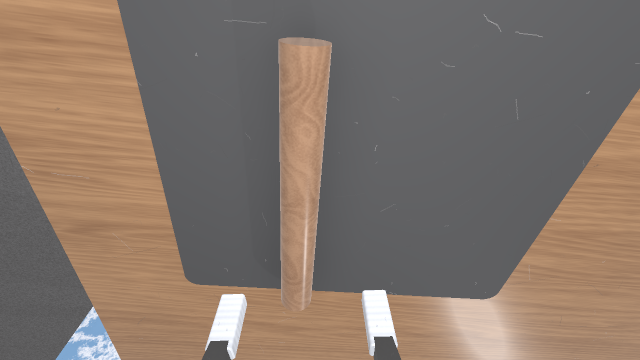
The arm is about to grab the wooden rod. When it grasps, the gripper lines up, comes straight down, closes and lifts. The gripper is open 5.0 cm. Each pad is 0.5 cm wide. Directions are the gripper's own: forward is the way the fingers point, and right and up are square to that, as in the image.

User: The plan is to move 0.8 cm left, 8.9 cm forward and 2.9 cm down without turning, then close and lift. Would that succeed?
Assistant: Yes

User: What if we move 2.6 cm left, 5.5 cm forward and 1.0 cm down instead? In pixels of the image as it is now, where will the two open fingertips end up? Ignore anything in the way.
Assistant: (224, 229) and (305, 227)
